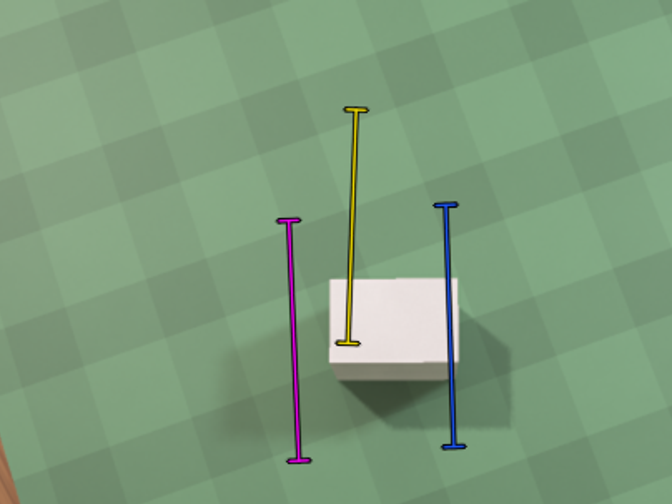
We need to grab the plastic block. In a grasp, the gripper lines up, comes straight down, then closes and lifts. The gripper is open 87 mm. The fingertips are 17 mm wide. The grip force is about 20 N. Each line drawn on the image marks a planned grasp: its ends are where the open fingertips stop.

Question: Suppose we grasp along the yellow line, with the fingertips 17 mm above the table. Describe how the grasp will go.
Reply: A finger hits the plastic block on the way in.
